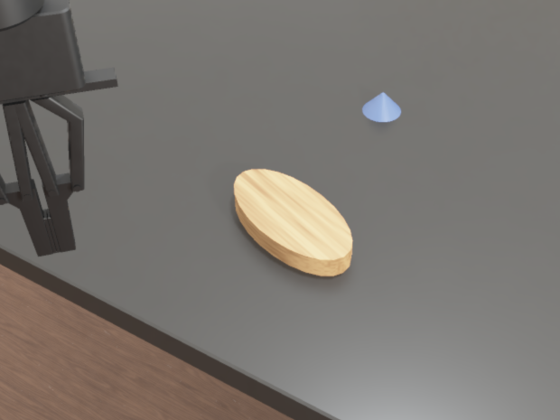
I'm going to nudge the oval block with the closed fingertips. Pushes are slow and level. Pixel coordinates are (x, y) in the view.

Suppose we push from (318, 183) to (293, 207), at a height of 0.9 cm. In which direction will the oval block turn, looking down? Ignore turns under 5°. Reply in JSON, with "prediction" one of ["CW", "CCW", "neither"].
{"prediction": "CCW"}
